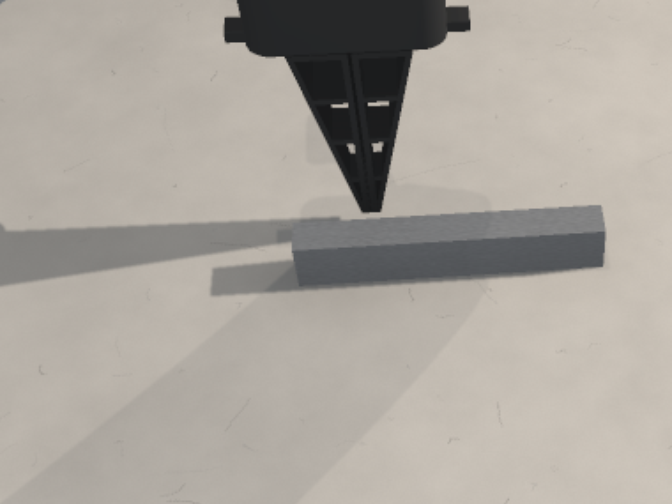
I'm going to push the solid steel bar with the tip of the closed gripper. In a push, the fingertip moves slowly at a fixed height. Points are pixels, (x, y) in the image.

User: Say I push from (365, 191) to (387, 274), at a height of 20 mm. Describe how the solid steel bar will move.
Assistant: It slides, and turns counterclockwise by about 25° (seen from above).

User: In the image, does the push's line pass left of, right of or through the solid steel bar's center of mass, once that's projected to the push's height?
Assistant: Left of it

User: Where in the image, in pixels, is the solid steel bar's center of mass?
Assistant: (450, 245)

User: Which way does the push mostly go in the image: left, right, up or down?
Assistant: down
